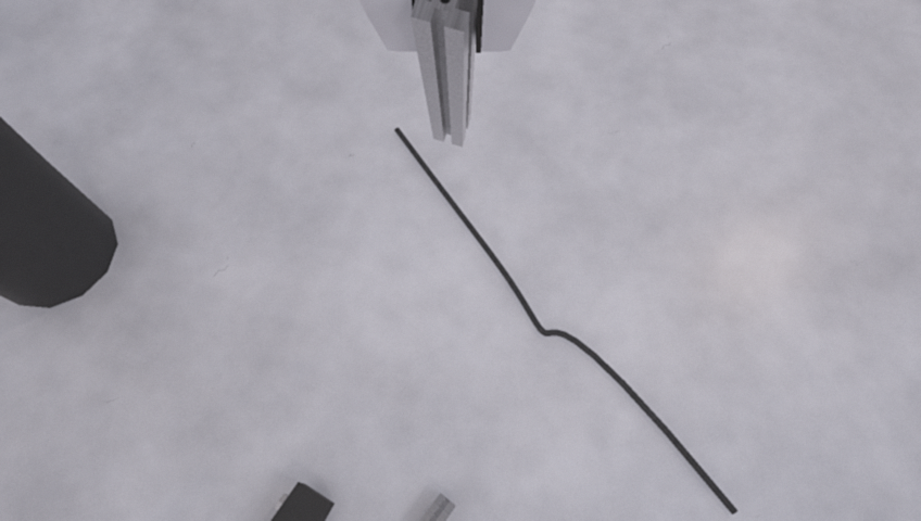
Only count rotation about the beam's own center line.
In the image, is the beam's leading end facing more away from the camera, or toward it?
Away

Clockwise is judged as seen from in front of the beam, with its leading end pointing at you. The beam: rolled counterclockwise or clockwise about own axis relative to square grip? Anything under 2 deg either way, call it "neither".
Counterclockwise

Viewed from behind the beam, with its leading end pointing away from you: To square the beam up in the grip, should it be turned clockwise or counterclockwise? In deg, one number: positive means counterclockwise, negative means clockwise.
16

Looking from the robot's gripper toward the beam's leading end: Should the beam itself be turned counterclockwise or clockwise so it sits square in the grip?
Counterclockwise

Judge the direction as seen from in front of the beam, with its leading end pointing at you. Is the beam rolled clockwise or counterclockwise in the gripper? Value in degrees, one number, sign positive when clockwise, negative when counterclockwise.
-16
